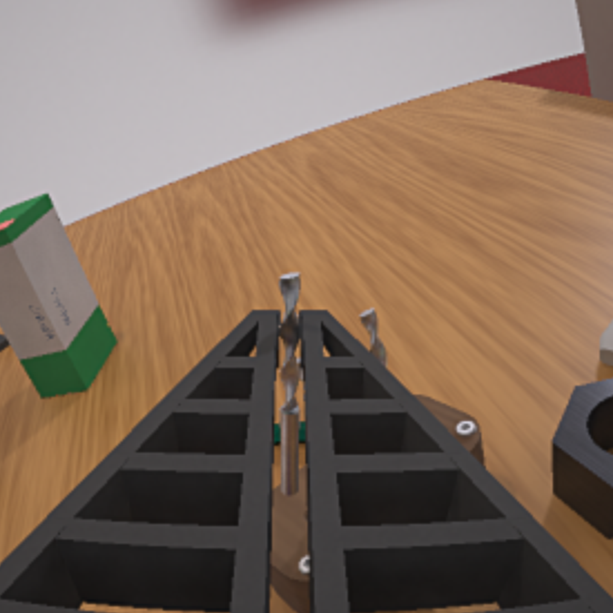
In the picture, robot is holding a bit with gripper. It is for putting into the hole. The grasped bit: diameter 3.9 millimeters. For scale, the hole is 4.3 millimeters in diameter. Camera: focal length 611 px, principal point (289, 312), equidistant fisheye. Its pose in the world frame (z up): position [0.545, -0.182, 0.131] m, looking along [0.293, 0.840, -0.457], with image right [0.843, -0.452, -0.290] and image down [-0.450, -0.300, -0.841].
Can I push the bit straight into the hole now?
Not yet. Tilt the bit's tail end 16° left and 5° away from the camera, pivoting on its lower end. Move the bit 2.8 mm right and 2.2 mm away from the camera. Then guide it straight in.
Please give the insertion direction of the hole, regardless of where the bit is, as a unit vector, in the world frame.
[0.00, 0.00, -1.00]
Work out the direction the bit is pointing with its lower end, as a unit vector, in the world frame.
[-0.25, 0.14, -0.96]
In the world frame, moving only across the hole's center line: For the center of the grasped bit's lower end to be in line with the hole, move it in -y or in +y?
+y
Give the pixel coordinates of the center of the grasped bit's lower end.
(289, 490)
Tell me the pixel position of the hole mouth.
(313, 514)
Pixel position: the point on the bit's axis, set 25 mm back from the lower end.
(289, 403)
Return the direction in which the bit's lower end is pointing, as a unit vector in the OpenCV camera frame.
[0.00, 0.87, 0.48]
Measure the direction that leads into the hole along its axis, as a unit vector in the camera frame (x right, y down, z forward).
[0.29, 0.84, 0.46]
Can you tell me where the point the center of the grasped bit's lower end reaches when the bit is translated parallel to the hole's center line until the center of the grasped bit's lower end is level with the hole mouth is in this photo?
(304, 525)
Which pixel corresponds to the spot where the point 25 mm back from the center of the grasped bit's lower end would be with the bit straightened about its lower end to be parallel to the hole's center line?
(253, 406)
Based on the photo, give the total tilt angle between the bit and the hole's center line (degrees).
17°
